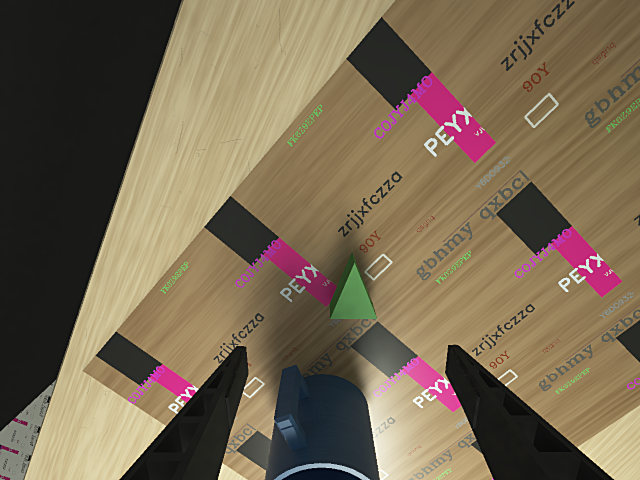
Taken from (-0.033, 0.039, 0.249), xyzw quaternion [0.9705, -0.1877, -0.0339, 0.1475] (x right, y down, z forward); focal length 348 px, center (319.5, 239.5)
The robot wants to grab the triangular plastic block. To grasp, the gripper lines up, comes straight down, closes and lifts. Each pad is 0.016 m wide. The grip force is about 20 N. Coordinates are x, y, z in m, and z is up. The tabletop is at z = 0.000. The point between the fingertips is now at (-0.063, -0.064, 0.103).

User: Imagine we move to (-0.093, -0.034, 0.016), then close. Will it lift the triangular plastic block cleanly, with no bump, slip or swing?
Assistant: No

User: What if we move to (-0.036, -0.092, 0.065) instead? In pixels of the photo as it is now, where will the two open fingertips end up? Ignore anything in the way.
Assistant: (319, 343) and (480, 342)

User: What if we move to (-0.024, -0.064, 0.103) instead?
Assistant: (321, 334) and (526, 333)

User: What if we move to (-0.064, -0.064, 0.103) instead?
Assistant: (246, 360) and (444, 359)

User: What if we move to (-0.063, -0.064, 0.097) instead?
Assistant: (250, 351) and (441, 350)

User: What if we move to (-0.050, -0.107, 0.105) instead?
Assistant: (305, 419) and (495, 419)

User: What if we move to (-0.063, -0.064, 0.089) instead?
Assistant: (253, 342) and (437, 341)

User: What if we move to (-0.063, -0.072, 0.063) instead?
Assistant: (267, 328) and (427, 327)

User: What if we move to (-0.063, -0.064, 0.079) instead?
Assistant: (256, 332) and (431, 331)
